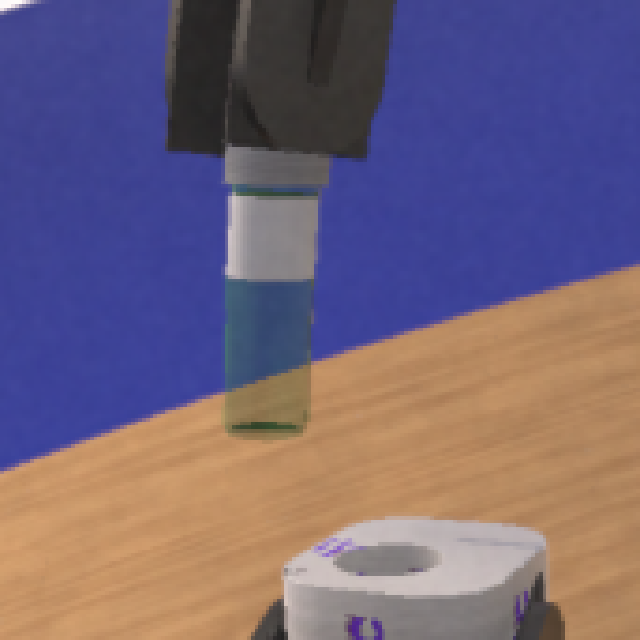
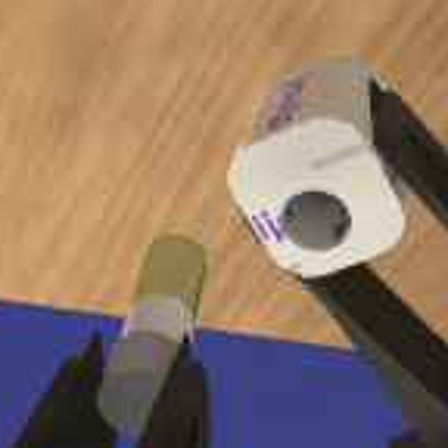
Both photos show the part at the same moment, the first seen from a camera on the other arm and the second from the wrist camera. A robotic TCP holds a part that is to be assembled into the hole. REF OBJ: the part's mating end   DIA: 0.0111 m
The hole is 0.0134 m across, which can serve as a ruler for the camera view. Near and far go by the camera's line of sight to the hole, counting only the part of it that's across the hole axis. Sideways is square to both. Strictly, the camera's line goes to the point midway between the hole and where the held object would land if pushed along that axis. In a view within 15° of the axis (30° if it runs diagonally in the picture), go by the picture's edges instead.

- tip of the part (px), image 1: (265, 431)
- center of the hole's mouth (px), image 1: (388, 559)
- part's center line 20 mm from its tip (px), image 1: (270, 276)
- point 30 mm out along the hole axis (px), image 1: (383, 304)
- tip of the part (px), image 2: (177, 258)
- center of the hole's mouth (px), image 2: (316, 221)
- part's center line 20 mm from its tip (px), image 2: (160, 322)
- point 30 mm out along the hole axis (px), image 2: (294, 314)
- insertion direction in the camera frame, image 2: [0.01, -0.59, 0.80]
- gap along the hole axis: 0.012 m
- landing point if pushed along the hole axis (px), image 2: (192, 223)
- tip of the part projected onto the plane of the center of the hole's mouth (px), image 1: (270, 525)

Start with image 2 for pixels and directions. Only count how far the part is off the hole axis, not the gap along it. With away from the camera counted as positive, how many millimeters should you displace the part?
-9 mm

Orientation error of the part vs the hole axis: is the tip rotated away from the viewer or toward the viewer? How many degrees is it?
2° away

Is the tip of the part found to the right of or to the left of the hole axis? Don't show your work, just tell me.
left

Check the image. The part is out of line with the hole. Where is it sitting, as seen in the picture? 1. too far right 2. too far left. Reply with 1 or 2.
2

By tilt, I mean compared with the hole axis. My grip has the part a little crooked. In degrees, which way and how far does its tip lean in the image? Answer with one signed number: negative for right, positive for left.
5°

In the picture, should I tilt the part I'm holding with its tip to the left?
No
